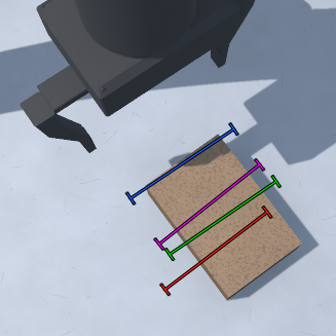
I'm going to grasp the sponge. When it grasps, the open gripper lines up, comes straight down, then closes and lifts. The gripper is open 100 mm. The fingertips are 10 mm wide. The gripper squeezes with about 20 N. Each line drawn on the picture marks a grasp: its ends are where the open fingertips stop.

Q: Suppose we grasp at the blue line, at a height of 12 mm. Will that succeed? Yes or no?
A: Yes
